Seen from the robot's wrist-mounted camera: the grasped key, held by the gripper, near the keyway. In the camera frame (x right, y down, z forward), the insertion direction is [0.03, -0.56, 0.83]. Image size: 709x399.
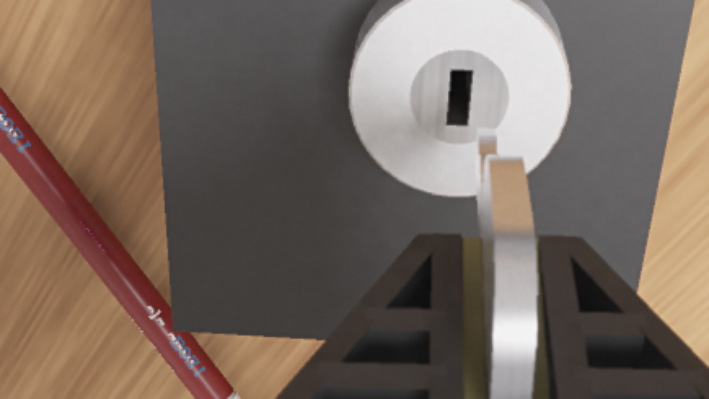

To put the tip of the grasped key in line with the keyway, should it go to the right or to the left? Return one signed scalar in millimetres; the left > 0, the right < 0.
+2.9
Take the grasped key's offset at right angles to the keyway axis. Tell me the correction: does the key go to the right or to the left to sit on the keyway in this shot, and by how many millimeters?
To the left, 2.9 millimeters
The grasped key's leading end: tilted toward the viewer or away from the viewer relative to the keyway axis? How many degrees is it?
0.2 degrees toward
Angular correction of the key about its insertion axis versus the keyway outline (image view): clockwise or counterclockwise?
clockwise
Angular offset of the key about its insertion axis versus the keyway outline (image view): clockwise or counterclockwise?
counterclockwise
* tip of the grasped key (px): x=484, y=136
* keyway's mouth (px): x=459, y=97
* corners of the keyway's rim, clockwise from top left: x=450, y=68, x=473, y=70, x=468, y=126, x=445, y=125
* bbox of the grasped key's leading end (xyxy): [475, 128, 494, 144]
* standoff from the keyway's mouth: 11.3 mm
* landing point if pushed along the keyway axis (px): x=482, y=100
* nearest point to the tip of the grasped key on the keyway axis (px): x=460, y=132
